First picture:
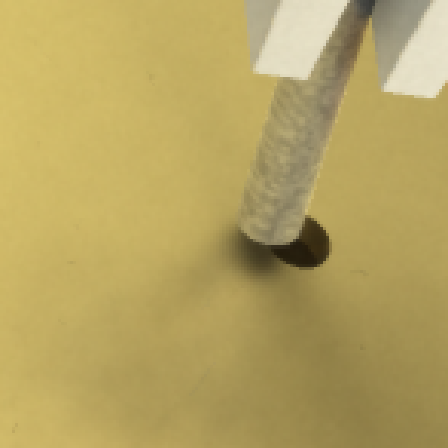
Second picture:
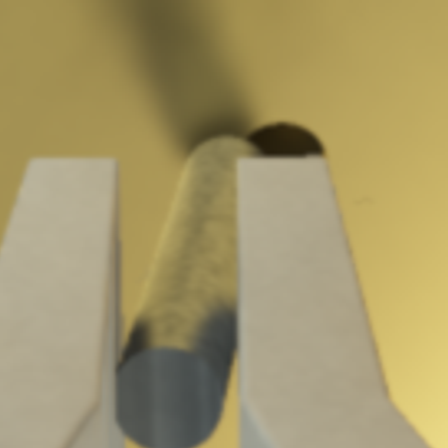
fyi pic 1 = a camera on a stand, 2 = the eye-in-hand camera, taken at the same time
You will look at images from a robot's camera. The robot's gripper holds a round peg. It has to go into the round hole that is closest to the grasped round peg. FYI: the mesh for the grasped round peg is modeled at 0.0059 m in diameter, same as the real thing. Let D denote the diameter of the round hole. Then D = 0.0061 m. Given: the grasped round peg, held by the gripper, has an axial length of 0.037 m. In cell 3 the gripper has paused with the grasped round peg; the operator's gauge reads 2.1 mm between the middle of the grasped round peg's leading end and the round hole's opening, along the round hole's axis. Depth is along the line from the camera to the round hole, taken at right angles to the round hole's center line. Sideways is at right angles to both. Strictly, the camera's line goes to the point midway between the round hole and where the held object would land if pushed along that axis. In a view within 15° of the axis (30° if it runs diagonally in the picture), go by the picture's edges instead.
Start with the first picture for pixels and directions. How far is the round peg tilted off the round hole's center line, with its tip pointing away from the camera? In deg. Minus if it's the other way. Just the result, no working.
-5

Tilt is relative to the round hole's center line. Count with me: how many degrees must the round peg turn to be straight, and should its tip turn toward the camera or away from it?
5 degrees, away from the camera.

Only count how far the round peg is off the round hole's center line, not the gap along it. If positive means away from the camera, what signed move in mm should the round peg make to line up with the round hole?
+1.8 mm

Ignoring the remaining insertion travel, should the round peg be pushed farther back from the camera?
Yes.

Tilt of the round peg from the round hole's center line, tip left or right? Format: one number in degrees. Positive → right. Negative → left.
9
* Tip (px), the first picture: [268, 221]
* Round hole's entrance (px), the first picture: [298, 239]
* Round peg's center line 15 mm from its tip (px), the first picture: [307, 98]
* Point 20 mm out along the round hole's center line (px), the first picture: [375, 104]
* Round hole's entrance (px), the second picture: [281, 164]
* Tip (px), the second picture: [228, 180]
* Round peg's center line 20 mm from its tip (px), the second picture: [198, 285]
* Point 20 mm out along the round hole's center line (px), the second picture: [289, 314]
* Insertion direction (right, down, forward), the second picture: [0.01, -0.33, 0.94]
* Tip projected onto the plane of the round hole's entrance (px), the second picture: [227, 165]
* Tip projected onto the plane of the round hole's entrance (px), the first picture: [260, 235]
